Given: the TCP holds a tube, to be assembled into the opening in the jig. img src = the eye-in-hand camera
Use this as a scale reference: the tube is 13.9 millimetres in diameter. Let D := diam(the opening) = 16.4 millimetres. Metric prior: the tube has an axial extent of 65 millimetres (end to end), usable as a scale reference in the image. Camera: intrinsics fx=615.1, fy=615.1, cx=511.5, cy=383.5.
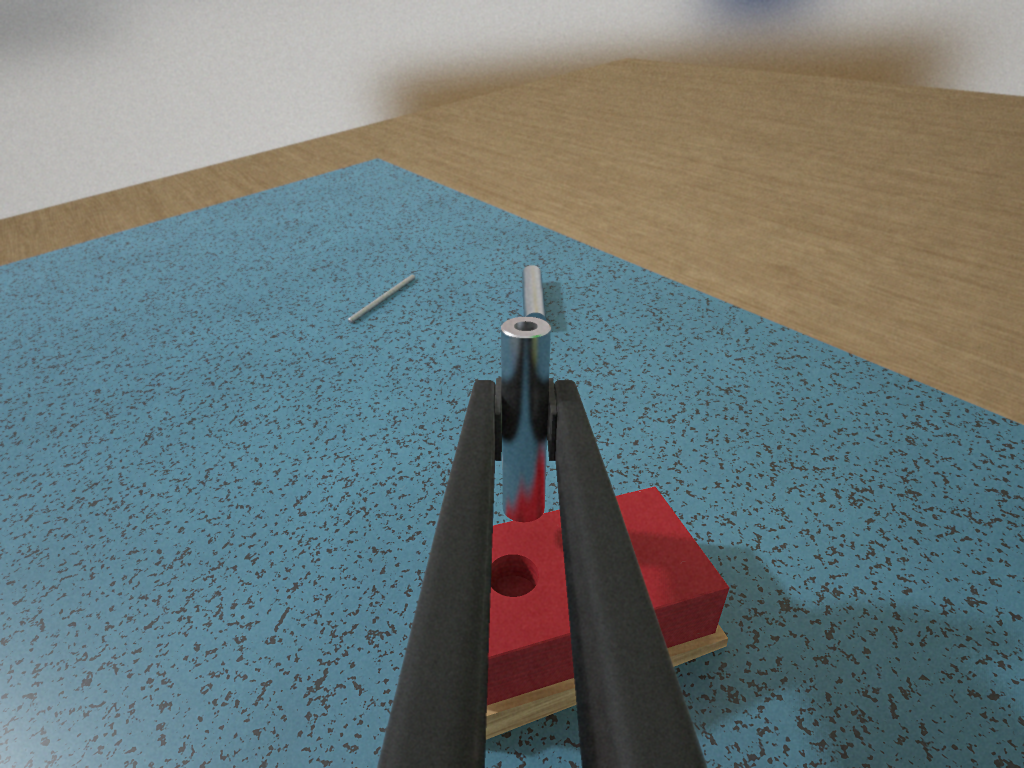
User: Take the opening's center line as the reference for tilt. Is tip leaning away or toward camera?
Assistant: toward
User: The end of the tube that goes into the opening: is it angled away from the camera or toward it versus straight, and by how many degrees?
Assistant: Toward the camera, 5°
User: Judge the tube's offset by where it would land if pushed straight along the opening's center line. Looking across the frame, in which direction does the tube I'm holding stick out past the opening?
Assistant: To the right.
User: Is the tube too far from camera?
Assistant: Yes
